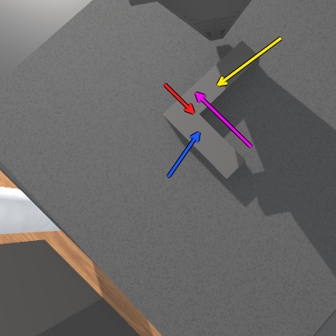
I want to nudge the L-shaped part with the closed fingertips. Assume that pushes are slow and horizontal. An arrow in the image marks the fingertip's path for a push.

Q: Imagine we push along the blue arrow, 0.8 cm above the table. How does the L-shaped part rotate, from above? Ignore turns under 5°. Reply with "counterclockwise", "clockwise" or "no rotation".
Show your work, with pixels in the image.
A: The push goes from [168, 176] to [198, 133].
In the image, it goes mostly up.
The center of mass is at [212, 109].
The push's line passes through the center of mass.
Pushing up, through the center of mass, slides it with almost no turn.
Answer: no rotation
